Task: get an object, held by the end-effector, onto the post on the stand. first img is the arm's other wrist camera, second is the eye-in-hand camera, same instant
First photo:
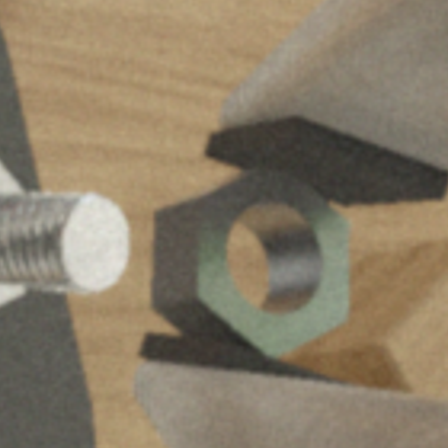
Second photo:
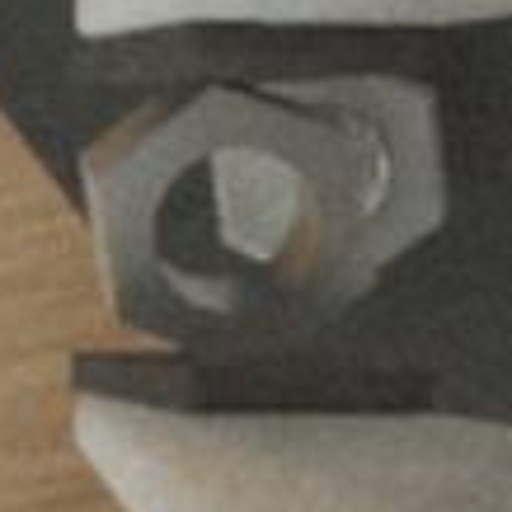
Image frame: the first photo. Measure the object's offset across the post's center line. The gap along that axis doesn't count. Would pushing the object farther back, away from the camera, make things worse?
Yes
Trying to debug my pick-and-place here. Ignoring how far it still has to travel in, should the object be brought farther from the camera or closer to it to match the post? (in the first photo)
Closer
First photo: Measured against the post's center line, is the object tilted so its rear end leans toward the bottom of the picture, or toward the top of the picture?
Up
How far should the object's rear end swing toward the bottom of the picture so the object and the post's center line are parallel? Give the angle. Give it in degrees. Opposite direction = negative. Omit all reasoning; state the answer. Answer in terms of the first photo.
10.4
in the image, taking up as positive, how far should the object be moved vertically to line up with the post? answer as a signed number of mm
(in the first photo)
+1 mm
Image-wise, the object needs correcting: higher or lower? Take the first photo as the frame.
Higher
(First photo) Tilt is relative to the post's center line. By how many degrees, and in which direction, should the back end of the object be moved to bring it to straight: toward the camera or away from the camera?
15.1°, away from the camera
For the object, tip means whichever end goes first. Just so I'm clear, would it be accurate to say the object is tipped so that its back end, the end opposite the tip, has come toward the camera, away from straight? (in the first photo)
Yes
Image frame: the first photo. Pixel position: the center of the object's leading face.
[223, 271]
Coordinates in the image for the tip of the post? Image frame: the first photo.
[96, 244]
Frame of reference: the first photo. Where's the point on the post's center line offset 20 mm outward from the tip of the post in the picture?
[295, 256]
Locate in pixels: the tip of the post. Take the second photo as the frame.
[292, 196]
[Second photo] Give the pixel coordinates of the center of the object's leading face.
[214, 201]
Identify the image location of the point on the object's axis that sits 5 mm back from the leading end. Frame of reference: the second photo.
[230, 222]
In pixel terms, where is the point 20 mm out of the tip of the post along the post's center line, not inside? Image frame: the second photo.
[241, 238]
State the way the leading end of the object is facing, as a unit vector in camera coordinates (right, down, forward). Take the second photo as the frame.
[0.05, -0.18, 0.98]
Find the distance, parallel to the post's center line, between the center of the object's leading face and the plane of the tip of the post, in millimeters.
11 mm
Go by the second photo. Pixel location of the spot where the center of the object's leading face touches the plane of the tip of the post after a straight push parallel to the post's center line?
[245, 180]
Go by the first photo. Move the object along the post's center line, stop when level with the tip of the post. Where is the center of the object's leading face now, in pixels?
[115, 263]
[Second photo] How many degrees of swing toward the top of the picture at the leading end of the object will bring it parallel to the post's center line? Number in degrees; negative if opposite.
-6.0
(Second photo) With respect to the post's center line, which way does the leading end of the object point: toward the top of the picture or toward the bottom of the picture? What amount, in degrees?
Up, 6.0°
